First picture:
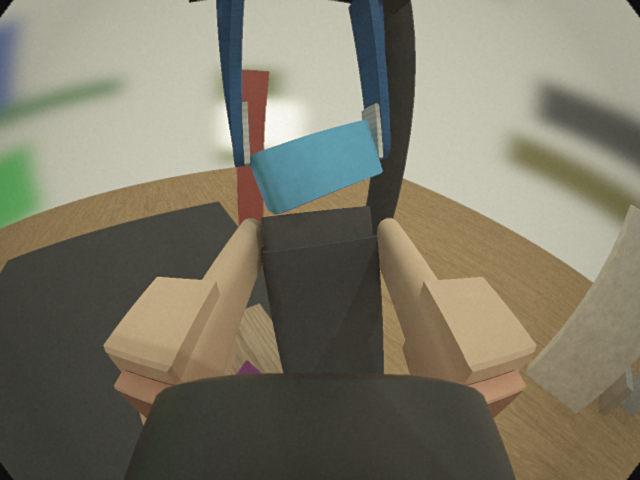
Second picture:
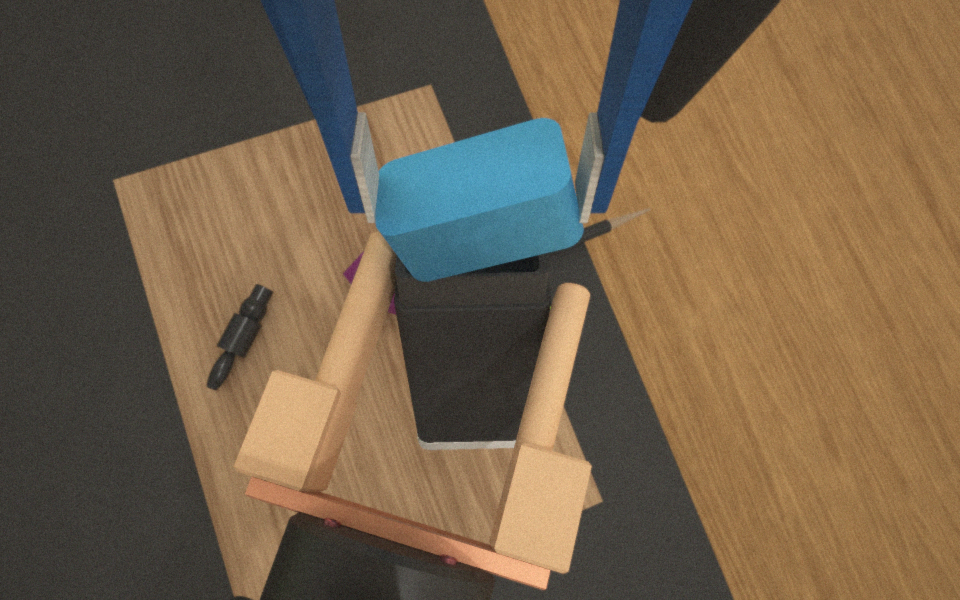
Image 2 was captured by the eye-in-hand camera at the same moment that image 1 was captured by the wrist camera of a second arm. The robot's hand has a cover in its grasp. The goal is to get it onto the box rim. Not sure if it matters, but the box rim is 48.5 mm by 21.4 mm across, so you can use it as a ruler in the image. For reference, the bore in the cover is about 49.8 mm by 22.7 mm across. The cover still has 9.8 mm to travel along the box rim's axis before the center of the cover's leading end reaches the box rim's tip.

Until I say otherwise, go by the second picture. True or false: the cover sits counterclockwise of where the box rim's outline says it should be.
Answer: True.
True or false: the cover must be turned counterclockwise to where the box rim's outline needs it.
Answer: False
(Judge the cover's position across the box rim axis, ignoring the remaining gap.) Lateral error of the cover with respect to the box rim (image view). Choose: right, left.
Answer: Right
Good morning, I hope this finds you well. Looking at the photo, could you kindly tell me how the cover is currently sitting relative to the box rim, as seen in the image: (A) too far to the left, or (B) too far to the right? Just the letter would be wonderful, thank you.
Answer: B
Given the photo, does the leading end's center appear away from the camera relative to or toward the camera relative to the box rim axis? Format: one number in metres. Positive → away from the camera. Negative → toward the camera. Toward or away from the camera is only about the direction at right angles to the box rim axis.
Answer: 0.0003
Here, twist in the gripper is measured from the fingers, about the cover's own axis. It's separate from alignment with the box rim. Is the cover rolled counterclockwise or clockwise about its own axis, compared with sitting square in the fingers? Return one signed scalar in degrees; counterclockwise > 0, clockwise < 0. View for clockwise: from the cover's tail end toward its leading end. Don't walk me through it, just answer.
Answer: 6
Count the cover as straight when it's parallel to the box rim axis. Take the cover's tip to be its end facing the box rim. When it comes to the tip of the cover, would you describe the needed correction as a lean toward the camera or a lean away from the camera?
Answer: Toward
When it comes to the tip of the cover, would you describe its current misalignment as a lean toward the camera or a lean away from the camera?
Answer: Away
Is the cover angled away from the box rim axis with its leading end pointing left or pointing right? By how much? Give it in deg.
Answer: right, 16°
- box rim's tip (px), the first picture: (314, 211)
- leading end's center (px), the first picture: (324, 189)
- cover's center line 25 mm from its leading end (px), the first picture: (307, 138)
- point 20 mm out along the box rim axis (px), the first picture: (309, 169)
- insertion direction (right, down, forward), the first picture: [0.12, 0.99, 0.09]
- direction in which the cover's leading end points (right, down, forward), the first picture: [0.32, 0.88, 0.34]
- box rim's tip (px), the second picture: (471, 252)
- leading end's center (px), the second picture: (491, 228)
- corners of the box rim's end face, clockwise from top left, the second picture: (398, 231), (543, 228), (550, 274), (394, 278)
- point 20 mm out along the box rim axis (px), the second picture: (470, 204)
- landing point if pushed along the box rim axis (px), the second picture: (491, 251)
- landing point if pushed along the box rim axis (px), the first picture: (327, 210)
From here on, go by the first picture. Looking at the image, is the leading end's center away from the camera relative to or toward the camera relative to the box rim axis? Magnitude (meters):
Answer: away, 0.0020 m
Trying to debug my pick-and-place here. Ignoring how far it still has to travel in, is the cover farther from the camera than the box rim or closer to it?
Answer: Farther
